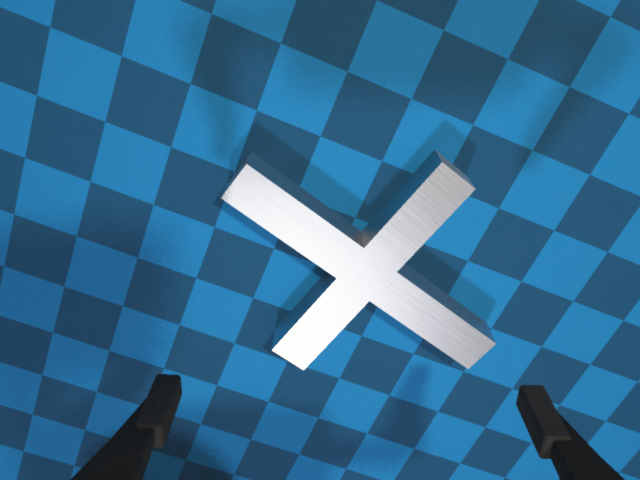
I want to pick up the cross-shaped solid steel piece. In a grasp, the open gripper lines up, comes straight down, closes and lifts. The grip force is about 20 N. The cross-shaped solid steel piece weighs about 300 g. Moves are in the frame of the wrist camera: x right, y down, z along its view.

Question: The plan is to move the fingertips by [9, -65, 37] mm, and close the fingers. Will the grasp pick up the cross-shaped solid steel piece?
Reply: No.
